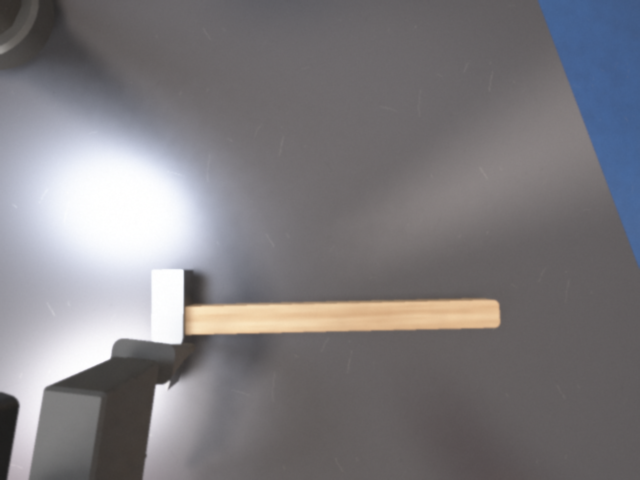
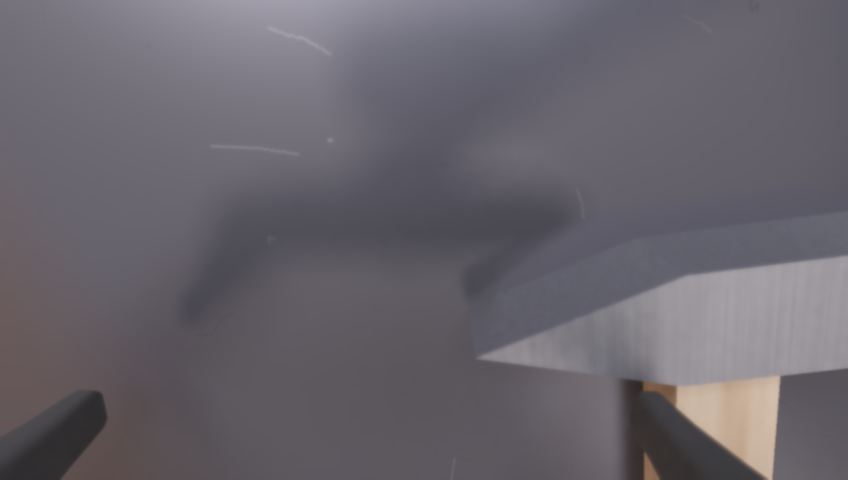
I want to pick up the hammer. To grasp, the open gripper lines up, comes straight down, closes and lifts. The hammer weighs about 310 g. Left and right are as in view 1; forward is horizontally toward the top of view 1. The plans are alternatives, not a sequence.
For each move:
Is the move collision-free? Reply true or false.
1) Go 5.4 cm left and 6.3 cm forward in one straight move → false
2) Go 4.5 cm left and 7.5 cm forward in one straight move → false
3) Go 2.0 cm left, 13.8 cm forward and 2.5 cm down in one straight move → false
